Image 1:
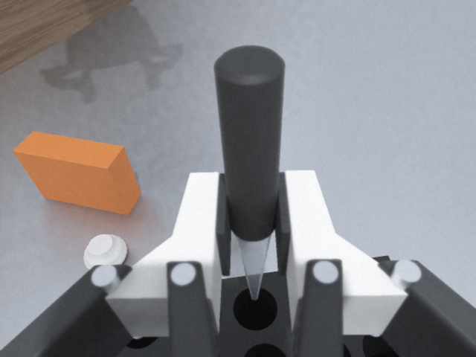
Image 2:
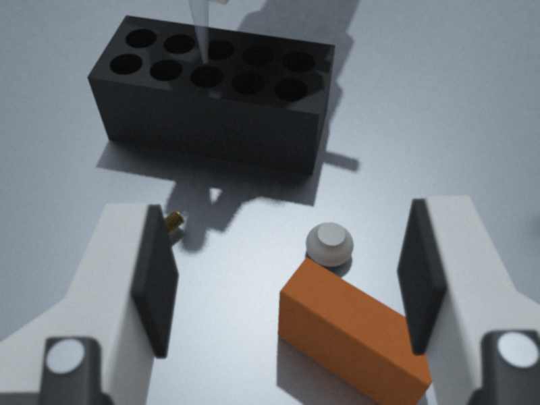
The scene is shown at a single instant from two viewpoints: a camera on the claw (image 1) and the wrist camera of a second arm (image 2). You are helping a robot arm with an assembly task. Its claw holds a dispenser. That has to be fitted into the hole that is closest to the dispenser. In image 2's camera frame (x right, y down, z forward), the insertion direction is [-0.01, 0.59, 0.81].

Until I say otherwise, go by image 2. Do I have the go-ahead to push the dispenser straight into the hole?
Yes. It's lined up and straight, so slide it straight in.
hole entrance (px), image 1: (255, 307)
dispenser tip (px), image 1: (254, 297)
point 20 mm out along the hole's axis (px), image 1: (254, 282)
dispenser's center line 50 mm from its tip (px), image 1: (252, 211)
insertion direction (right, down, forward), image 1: [0.04, 0.69, 0.72]
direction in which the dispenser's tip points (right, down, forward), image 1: [0.04, 0.69, 0.72]
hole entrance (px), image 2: (206, 76)
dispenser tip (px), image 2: (205, 62)
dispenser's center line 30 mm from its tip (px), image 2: (199, 7)
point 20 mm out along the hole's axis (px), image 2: (203, 43)
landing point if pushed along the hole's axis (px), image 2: (207, 76)
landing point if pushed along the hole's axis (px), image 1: (254, 307)
